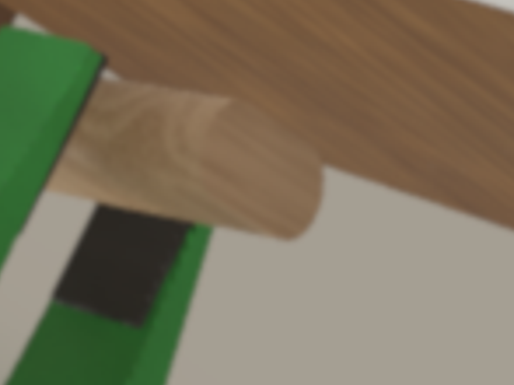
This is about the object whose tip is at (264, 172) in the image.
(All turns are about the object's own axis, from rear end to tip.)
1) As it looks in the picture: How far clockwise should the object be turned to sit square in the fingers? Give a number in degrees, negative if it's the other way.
6.5
